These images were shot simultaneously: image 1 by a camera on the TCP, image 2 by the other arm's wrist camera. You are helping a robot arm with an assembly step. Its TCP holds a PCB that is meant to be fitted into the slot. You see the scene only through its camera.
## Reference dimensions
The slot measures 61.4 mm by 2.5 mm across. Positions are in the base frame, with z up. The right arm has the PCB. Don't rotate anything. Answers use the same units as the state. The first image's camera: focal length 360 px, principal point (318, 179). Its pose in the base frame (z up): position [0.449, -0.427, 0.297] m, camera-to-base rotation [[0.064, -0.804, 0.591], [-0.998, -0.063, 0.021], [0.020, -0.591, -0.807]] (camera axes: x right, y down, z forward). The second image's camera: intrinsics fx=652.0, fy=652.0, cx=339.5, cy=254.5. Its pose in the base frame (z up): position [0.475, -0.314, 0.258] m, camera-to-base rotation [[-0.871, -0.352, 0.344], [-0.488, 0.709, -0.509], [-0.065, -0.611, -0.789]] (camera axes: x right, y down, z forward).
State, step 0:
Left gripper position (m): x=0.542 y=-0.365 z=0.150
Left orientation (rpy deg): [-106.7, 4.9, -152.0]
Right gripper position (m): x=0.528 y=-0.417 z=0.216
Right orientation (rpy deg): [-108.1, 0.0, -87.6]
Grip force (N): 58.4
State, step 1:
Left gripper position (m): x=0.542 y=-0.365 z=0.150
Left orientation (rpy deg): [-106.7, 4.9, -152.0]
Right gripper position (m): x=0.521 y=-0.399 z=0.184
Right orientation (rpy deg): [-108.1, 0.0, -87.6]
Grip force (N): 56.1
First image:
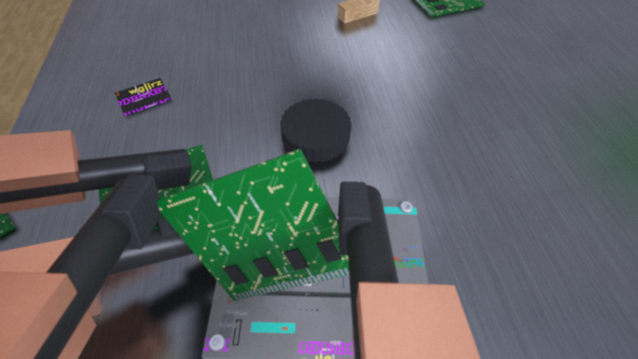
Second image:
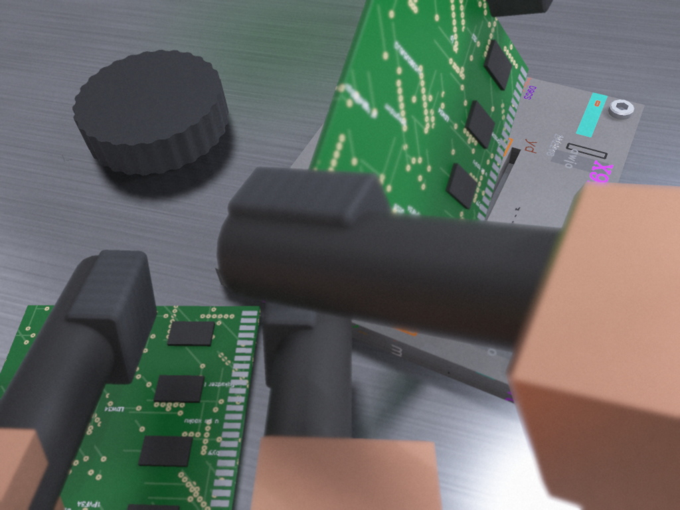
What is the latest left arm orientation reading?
[-106.7, 4.9, -152.0]

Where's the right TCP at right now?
x=0.521 y=-0.399 z=0.184
